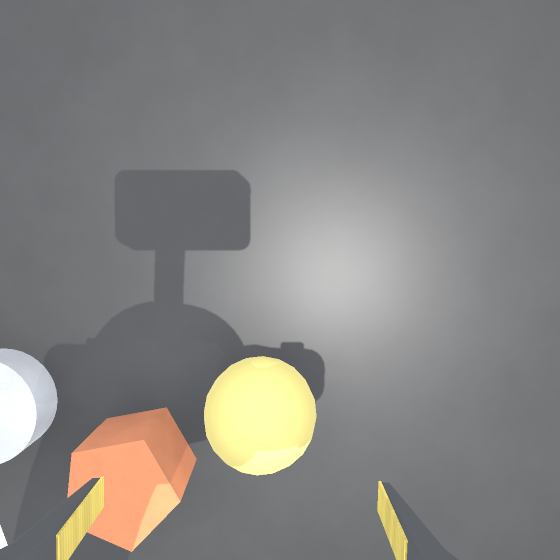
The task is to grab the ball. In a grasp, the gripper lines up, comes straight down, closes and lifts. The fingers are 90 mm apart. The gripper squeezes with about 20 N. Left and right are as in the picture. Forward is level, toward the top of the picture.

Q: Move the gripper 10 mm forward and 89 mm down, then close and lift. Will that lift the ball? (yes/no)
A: no

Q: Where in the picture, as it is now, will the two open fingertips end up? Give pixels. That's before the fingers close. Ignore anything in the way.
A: [173, 375] and [337, 378]

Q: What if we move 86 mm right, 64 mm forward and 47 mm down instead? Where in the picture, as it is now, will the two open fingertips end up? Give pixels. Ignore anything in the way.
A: [345, 285] and [550, 289]

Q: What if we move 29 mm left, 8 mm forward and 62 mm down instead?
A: [99, 398] and [286, 401]

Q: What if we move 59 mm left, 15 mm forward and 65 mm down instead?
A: [39, 380] and [225, 384]
